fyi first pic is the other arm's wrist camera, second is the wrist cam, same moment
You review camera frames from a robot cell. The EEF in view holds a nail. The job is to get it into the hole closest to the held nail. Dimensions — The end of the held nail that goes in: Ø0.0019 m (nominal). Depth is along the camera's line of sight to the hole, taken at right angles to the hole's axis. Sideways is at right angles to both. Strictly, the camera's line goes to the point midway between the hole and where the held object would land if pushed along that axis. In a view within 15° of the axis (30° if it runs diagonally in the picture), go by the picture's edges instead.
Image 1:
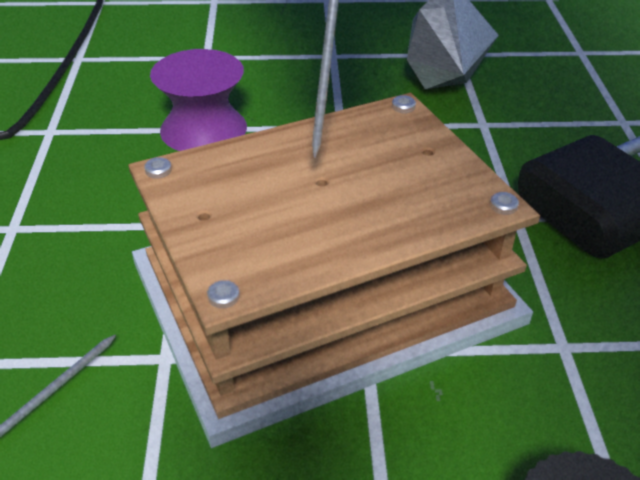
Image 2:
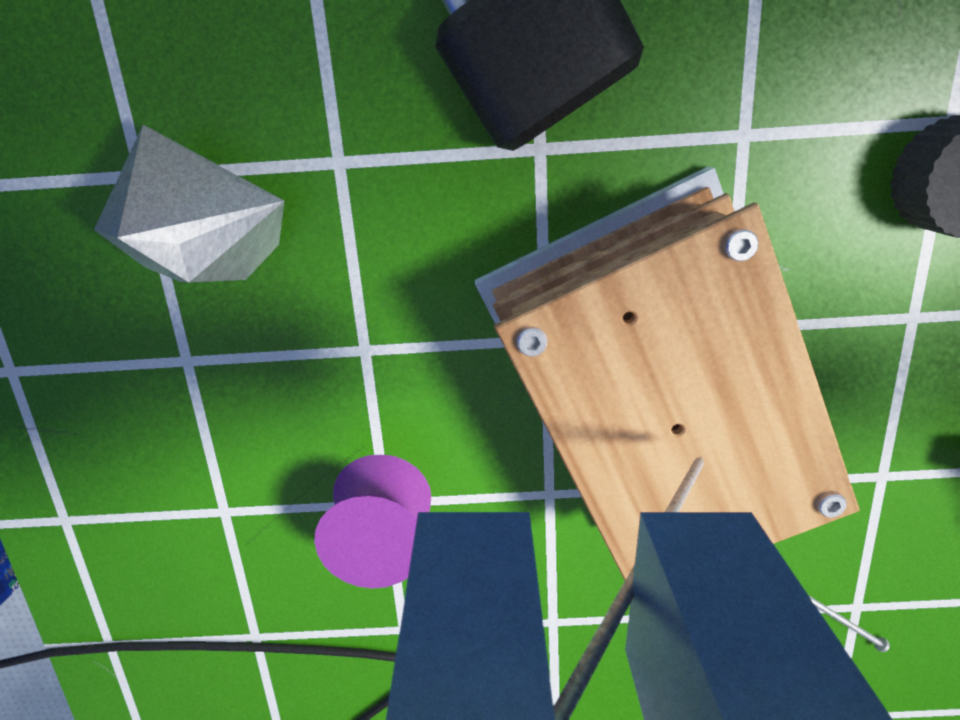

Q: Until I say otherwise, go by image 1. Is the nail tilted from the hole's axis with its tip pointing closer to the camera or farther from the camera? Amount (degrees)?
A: closer, 29°

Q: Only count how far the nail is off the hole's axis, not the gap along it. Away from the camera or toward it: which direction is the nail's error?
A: Toward the camera.

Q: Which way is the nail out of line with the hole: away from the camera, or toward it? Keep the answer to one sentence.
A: It is out of line toward the camera.

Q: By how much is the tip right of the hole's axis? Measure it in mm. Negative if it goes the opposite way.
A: -2

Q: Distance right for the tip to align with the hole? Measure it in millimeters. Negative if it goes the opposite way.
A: +2

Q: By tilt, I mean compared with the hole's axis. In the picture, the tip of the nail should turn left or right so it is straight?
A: right

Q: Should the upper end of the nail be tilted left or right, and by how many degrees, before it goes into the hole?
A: Left, 6 degrees

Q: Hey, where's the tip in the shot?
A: (314, 157)

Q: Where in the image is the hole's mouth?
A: (321, 181)

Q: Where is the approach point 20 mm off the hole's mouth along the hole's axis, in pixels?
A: (323, 103)

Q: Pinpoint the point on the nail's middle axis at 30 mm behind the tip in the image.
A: (332, 10)

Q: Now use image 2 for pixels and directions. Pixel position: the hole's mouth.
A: (677, 430)

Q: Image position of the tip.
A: (701, 457)

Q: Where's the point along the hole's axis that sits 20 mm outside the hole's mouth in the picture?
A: (710, 482)

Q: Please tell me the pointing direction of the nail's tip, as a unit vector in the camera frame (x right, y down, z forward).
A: [0.49, -0.22, 0.85]

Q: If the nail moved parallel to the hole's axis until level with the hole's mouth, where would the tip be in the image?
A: (688, 437)

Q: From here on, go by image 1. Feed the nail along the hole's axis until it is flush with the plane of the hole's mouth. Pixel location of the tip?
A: (314, 188)

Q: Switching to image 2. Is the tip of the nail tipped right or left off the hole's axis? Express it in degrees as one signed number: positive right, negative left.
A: +20

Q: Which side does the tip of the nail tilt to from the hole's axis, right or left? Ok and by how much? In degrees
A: right, 20°
